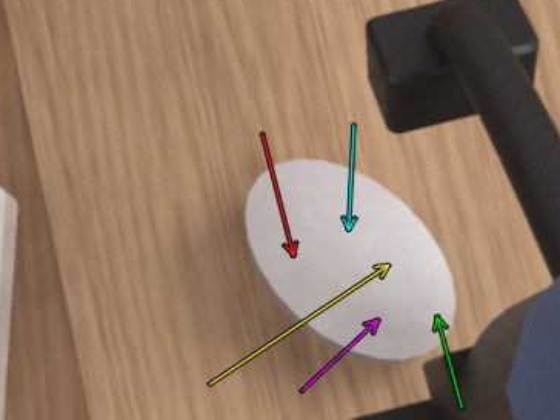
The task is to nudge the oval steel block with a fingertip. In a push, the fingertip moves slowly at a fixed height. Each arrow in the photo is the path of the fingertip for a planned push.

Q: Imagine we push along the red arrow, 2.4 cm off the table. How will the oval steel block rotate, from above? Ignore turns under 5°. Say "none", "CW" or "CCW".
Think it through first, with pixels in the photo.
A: The push goes from (262, 133) to (293, 255).
In the photo, it goes mostly down.
The center of mass is at (346, 265).
The push's line passes left of the center of mass.
Pushing down, left of the center of mass, turns it counterclockwise.
Answer: CCW
